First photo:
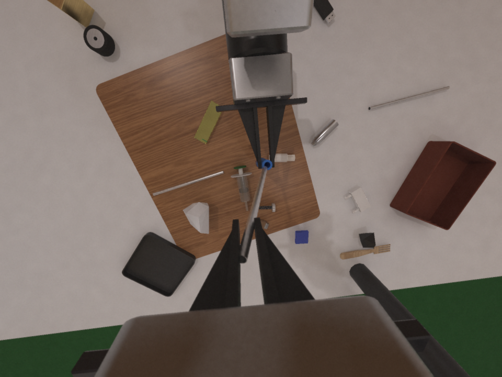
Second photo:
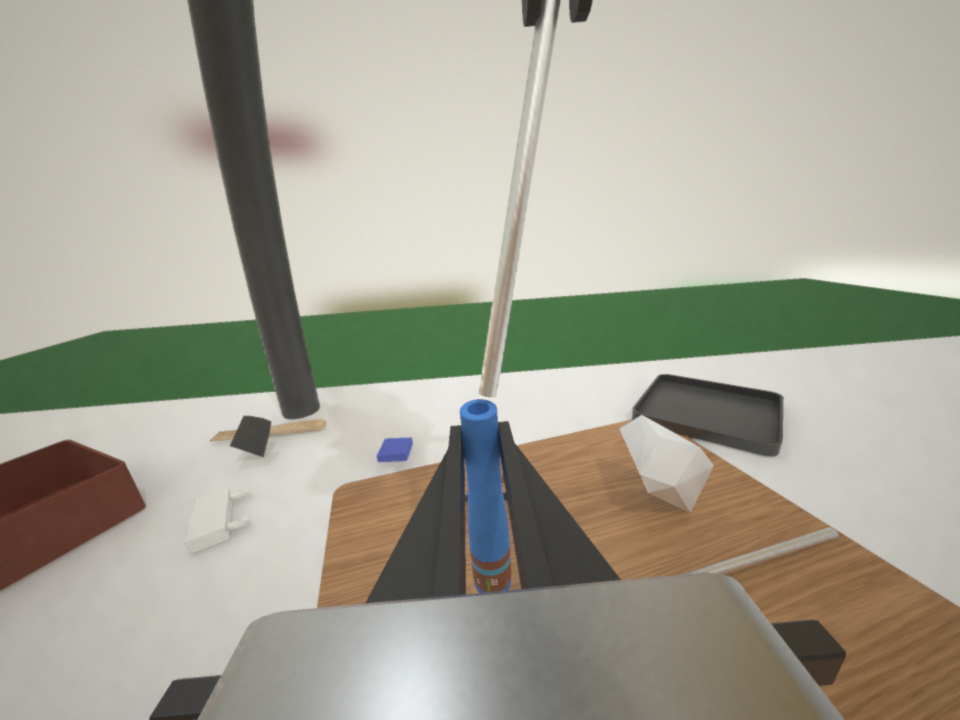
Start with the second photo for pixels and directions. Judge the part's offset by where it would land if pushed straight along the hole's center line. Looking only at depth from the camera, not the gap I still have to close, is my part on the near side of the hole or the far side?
It's on the far side.
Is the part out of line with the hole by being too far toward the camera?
No
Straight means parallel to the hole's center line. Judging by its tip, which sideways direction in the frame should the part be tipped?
Right
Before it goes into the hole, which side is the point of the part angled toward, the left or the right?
It's angled toward the left.
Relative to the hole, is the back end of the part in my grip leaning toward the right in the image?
Yes
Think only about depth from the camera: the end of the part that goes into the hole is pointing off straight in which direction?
Toward the camera
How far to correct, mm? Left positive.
3.6 mm
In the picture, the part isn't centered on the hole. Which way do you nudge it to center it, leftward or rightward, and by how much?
Leftward, 3.6 mm
